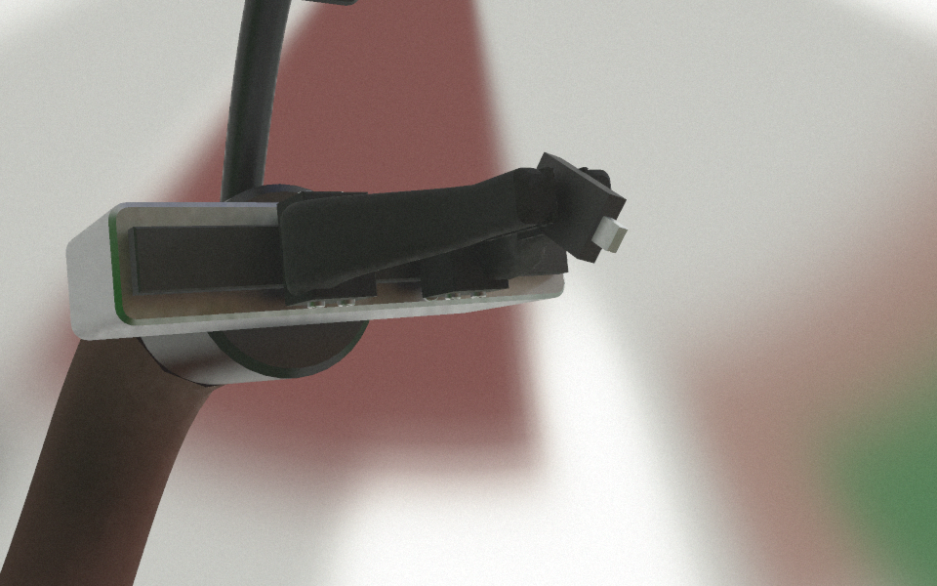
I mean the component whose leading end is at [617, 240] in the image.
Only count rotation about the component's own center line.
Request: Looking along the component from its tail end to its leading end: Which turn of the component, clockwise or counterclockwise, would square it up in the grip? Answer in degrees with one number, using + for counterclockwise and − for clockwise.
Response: -14
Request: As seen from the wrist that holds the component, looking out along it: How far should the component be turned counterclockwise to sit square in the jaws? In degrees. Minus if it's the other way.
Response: -14
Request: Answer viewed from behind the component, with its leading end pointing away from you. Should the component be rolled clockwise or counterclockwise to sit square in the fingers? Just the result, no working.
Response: clockwise
